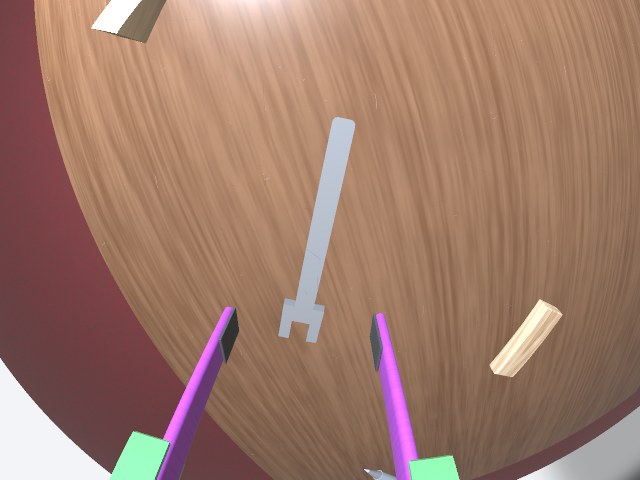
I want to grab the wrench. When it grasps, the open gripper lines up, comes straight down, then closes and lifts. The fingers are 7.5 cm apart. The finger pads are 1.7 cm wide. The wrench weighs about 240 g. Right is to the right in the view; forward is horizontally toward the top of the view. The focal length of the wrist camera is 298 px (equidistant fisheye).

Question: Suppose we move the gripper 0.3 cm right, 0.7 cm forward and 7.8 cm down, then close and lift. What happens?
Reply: It's held firmly, and lifts cleanly.

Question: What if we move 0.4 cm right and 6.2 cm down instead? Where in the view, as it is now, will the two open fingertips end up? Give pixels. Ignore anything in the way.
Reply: (265, 269) and (366, 273)

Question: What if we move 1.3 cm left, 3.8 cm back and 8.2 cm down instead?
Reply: (254, 297) and (341, 301)

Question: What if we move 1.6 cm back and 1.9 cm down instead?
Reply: (248, 322) and (365, 327)

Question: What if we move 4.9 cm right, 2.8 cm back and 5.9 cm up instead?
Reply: (321, 443) and (470, 432)

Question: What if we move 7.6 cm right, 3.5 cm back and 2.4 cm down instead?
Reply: (364, 341) and (464, 337)

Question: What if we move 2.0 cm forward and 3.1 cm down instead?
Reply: (246, 264) and (367, 268)

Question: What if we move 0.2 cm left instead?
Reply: (234, 319) and (367, 325)
